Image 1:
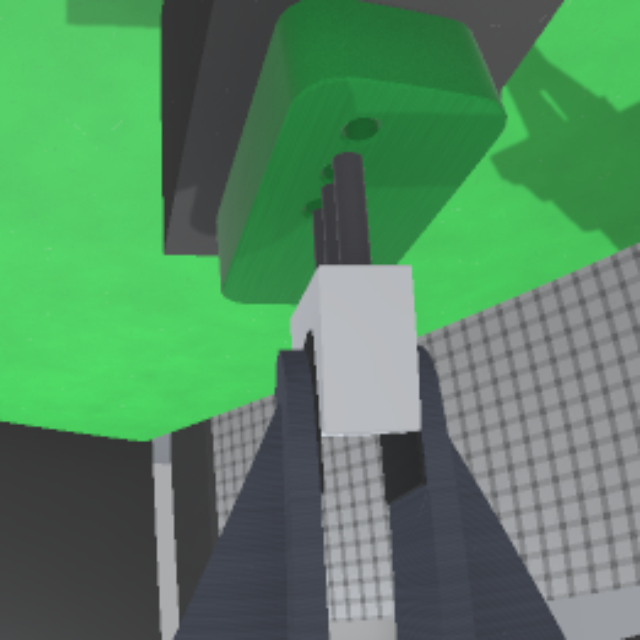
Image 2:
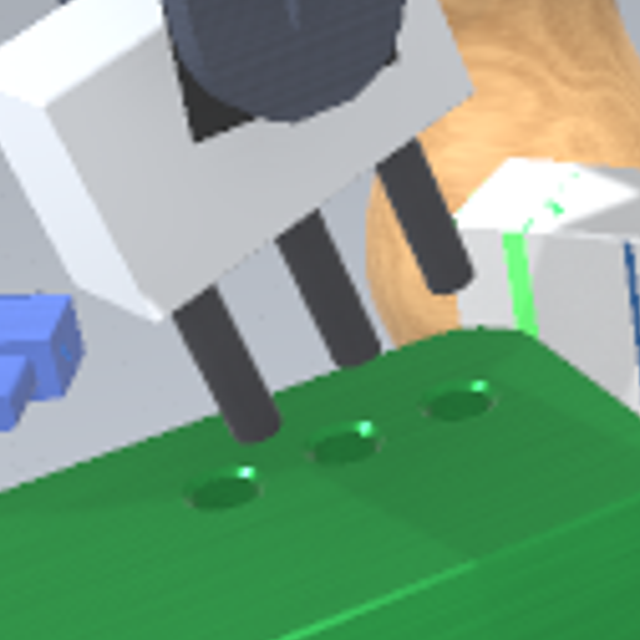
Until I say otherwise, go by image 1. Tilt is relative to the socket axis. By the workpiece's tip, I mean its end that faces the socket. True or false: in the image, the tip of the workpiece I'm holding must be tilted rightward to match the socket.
False

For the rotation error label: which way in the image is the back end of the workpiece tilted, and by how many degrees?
Left, 6°

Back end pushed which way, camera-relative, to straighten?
Toward the camera.

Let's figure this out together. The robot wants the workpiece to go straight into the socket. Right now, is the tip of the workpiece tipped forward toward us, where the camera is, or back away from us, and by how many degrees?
Forward toward us, 12 degrees.

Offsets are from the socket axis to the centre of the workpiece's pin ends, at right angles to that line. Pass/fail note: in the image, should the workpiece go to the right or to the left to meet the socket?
To the right

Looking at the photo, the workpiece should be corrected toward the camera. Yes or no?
No

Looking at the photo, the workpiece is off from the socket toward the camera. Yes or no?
Yes

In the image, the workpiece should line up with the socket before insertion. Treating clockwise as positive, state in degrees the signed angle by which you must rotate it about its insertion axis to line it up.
+10°
